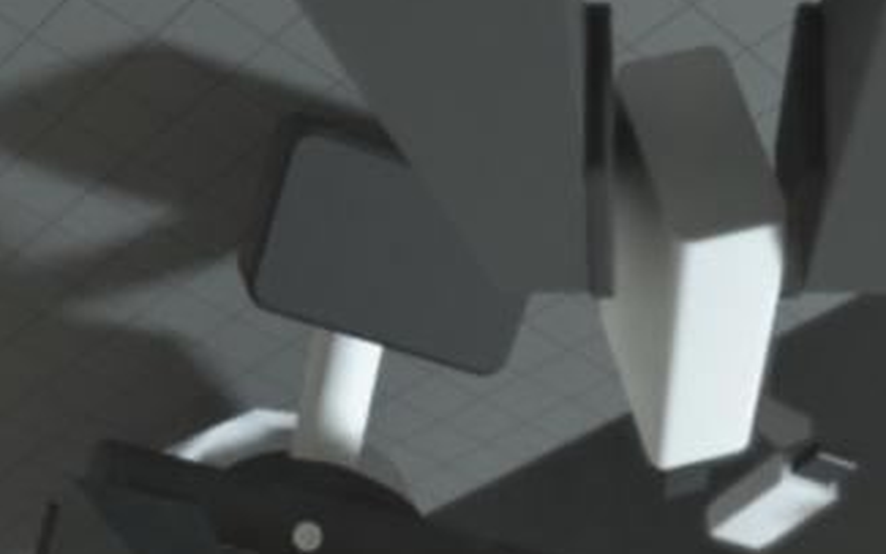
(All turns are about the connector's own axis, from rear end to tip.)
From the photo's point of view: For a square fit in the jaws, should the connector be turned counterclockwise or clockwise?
Clockwise
